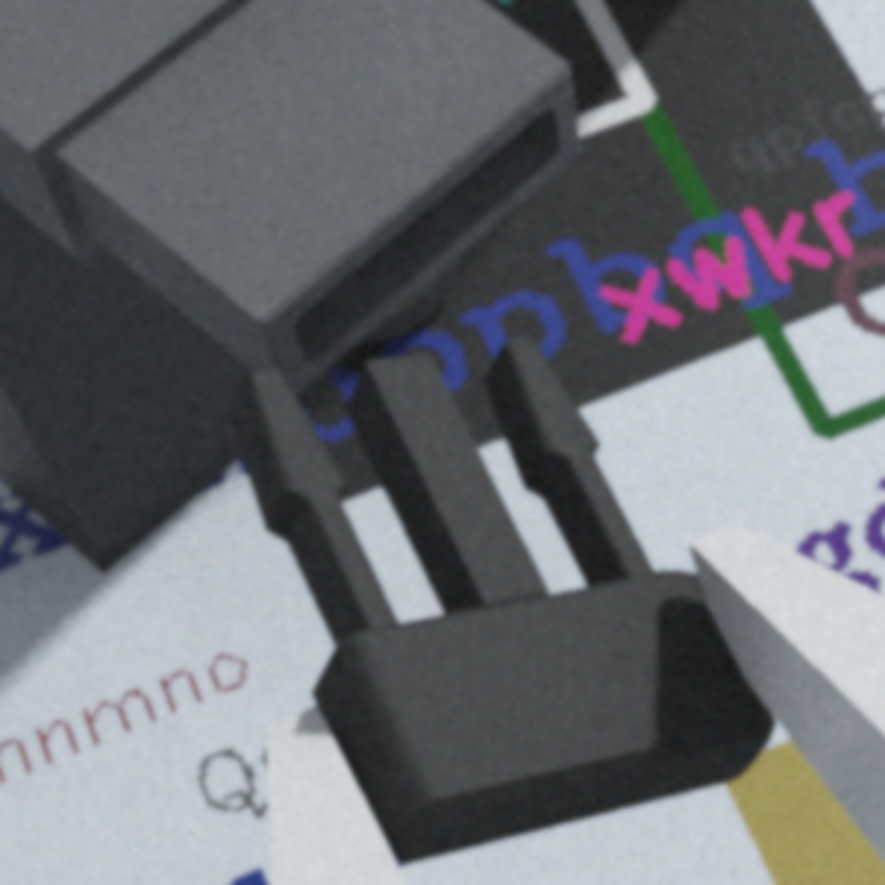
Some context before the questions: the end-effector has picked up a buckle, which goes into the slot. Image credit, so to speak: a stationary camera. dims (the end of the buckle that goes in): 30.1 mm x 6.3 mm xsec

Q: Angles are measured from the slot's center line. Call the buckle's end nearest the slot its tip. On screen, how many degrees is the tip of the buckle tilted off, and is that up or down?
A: 20.9°, up

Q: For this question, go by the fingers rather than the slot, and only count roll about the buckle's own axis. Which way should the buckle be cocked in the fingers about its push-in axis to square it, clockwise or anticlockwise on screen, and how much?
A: anticlockwise, 26.8°

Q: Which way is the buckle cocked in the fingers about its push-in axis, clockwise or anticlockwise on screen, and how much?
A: clockwise, 26.8°

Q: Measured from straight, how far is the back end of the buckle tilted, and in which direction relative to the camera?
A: 4.0°, toward the camera

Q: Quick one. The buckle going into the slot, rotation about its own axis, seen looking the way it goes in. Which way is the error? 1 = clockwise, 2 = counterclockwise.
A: 1
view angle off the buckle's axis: 59.8 deg
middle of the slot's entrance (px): (431, 233)
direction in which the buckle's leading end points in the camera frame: [-0.45, -0.81, 0.38]
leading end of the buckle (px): (384, 376)

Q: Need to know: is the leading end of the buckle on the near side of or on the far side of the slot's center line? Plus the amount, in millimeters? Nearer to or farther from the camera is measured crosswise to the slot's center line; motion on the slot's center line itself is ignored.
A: near side, 4 mm
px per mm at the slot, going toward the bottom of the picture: 11.6
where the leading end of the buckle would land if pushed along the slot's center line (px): (326, 329)
